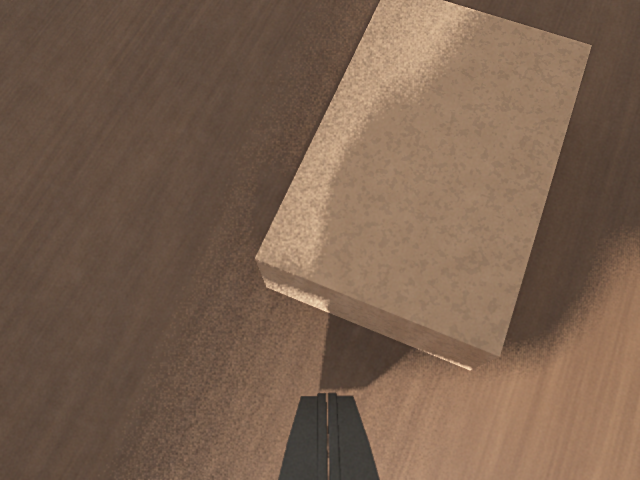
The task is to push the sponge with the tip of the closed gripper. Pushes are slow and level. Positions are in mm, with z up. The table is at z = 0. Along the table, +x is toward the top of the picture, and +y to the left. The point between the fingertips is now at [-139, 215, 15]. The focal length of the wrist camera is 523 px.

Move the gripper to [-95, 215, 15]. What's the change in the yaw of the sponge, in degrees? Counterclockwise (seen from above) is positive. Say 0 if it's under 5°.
-11

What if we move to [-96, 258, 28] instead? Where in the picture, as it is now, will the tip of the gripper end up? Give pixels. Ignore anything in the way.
[151, 232]
